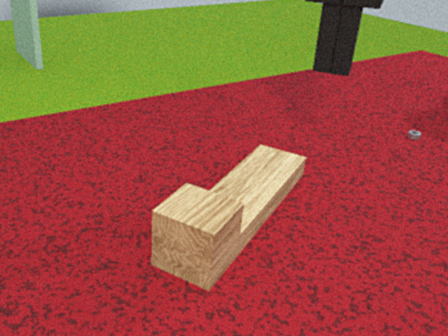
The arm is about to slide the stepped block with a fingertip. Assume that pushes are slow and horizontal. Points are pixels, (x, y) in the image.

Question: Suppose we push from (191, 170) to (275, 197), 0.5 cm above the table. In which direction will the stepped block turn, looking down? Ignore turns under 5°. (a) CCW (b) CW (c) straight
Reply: b
